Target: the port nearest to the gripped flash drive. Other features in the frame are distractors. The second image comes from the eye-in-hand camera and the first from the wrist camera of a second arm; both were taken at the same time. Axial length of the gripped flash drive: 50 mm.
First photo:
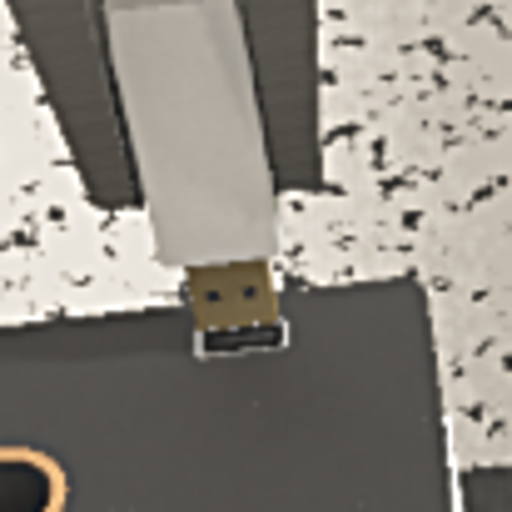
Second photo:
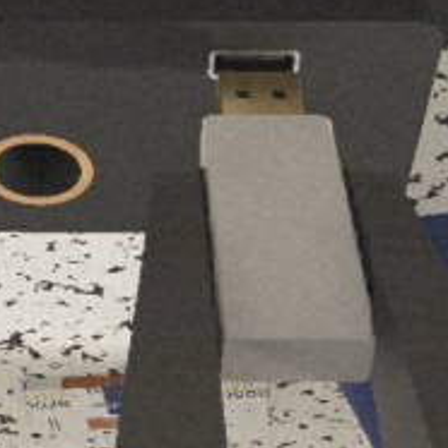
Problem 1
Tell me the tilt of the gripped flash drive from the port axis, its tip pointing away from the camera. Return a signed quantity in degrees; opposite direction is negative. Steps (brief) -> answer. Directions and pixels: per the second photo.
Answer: Tip at (256, 81)
50 mm back along its center line: (296, 358)
If it were straight, that would be at (289, 393)
The difference has a component of 29.8 px toward the camera
At about 4.24 px/mm, that's 29.8 / 4.24 = 7.0 mm
Its rear end leans asin(7.0 / 50) = 8° that way, so its tip points away from the camera
So: 8
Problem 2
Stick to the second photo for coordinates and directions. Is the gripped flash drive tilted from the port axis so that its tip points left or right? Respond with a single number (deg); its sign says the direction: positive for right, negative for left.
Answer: -1
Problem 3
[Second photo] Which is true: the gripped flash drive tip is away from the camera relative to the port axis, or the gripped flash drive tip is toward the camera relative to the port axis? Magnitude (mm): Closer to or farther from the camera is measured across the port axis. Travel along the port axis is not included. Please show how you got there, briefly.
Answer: The second photo: tip at (256, 81), port at (253, 64)
The first photo: tip at (238, 319), port at (242, 338)
Let g be the gap along the axis, d the offset away from the second photo's camera, and s the offset to the right in the second photo
s ≈ 0.1 mm
In the second photo it looks 2.6 mm out along the axis: 0.74 g + 0.68 d = 2.6
In the first photo it looks 2.9 mm out along the axis: 0.75 g - 0.66 d = 2.9
Solving: g = 3.7 mm, d = -0.2 mm
So: Toward, 0.2 mm
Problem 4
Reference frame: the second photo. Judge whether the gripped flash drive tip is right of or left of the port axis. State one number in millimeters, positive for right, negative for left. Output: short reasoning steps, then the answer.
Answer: Tip at (256, 81), port at (253, 64)
Gap along the axis ≈ 3.7 mm
Pushed straight in, it lands at (254, 64)
Its miss has a component of 1.0 px right
Scale that way ≈ 6.5 px/mm
Offset = 1.0 / 6.5 = 0.2 mm
So: 0.2
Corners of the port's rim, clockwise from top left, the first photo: (200, 332), (283, 322), (284, 345), (200, 355)
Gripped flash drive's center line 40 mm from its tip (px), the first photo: (185, 65)
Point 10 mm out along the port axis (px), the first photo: (229, 287)
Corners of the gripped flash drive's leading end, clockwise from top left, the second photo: (217, 70), (297, 70), (294, 93), (216, 92)
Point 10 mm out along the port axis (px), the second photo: (259, 114)
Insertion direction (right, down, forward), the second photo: [0.01, -0.66, 0.75]
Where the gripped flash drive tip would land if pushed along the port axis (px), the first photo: (242, 337)
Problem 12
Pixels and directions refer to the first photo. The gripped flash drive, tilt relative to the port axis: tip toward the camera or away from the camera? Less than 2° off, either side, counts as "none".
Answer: Toward
